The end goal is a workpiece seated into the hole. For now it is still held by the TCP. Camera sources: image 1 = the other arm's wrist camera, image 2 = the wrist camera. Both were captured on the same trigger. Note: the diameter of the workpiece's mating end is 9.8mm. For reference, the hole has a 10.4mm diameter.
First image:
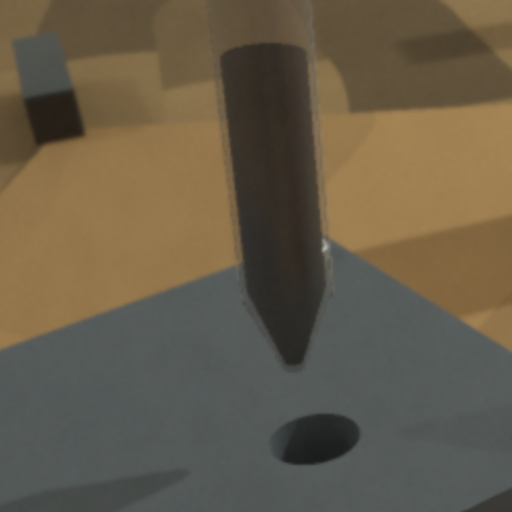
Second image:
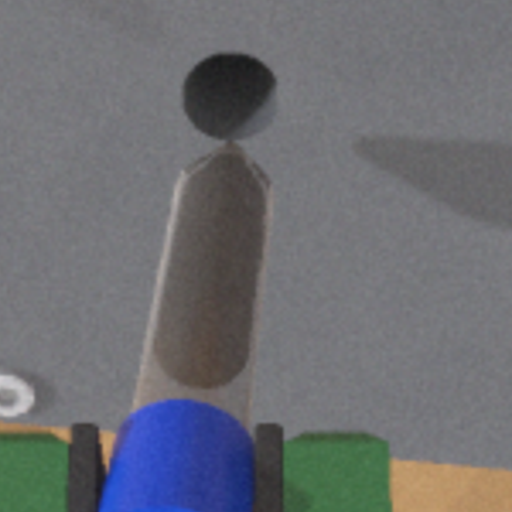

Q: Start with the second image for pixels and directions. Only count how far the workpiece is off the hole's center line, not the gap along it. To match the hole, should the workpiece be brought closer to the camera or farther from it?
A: Closer
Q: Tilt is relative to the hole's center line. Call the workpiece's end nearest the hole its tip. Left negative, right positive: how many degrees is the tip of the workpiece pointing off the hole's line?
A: 4°
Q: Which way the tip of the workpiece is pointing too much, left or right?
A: It points too much to the right.
